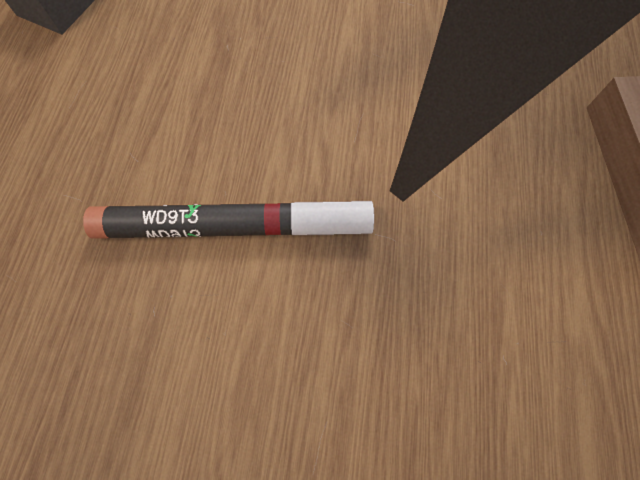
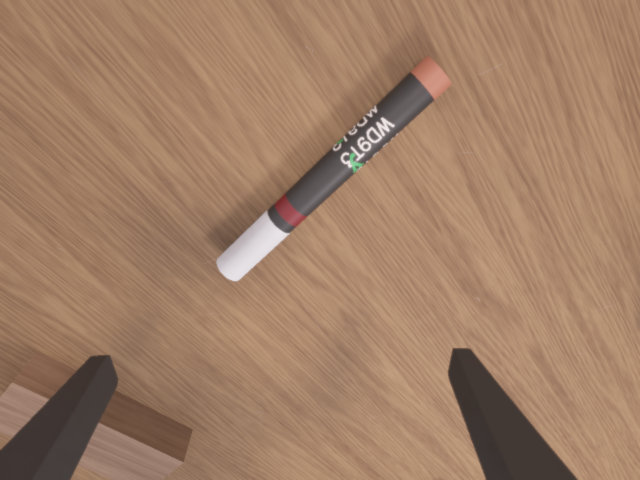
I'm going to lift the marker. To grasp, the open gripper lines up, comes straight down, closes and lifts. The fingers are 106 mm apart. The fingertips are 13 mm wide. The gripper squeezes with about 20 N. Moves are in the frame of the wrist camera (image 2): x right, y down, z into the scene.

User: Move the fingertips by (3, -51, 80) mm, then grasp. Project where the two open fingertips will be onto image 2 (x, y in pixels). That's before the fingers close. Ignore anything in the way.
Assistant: (198, 218) and (406, 215)

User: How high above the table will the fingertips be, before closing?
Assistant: 5 mm

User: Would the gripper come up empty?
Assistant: No
